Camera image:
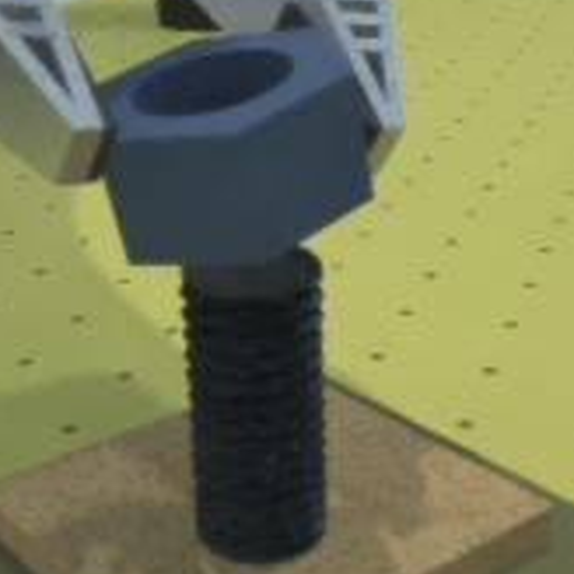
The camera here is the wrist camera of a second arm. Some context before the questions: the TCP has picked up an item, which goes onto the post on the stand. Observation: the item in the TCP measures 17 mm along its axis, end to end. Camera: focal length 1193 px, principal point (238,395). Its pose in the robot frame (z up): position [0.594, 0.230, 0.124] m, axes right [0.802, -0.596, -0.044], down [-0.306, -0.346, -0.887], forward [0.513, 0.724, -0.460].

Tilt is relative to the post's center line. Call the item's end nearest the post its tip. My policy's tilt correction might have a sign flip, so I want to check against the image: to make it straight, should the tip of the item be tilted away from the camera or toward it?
The tip should be tilted toward the camera.
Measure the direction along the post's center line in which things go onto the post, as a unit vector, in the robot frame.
[0.00, 0.00, -1.00]
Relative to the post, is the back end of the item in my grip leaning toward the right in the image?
No
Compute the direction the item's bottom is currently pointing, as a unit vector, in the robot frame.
[0.21, 0.00, -0.98]
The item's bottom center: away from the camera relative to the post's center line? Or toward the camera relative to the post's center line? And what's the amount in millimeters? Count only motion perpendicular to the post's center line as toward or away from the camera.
1.0 mm away
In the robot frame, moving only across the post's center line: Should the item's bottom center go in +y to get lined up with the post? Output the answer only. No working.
no
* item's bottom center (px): (240,203)
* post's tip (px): (250,262)
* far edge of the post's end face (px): (249,239)
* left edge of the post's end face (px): (183,265)
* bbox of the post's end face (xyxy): [183, 239, 318, 288]
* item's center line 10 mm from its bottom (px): (223,133)
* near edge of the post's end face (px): (251,288)
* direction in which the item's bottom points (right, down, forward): [0.21, 0.80, 0.56]
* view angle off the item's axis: 64.9 deg
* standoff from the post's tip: 7.9 mm
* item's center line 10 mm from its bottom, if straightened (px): (236,128)
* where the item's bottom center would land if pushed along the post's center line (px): (242,260)
